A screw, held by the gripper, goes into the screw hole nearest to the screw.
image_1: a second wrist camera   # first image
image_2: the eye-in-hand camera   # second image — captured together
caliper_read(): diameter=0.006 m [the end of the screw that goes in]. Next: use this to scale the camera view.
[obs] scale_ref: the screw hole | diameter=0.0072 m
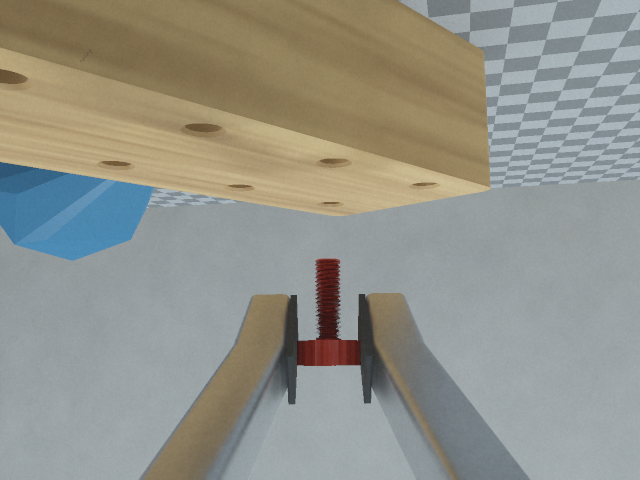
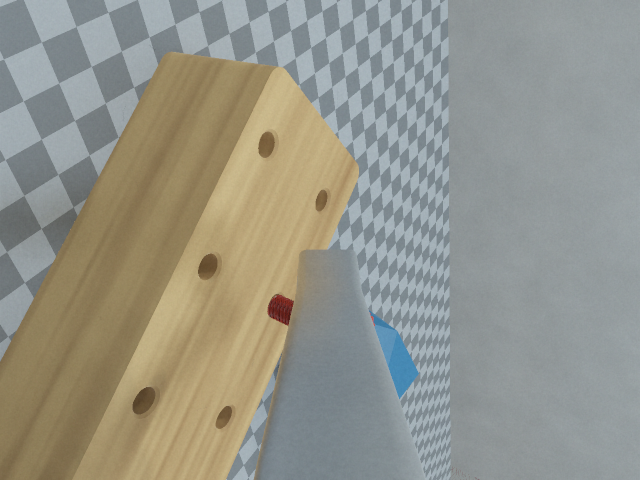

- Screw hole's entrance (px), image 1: (333, 163)
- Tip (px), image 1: (327, 260)
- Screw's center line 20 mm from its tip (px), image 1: (328, 349)
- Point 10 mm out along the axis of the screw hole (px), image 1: (334, 204)
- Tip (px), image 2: (275, 306)
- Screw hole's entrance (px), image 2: (210, 267)
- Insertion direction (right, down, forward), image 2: [-0.82, -0.26, 0.51]
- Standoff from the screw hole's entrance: 23.3 mm
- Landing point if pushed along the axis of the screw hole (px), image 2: (203, 277)
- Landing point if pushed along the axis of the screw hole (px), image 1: (326, 160)
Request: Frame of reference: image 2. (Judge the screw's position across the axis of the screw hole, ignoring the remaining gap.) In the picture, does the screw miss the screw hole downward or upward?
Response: It misses downward in the picture.
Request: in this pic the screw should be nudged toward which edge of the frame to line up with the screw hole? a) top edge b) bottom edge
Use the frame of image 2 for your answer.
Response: a
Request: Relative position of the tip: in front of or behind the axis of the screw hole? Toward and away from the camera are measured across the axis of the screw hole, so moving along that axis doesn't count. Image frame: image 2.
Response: In front
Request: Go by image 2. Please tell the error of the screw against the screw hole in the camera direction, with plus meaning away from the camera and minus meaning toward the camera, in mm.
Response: -0.8 mm
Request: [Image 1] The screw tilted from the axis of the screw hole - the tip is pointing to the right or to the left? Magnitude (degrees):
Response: Right, 0.2°
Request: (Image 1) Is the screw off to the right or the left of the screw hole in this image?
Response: The left
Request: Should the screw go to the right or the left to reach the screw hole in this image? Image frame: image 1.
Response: The right
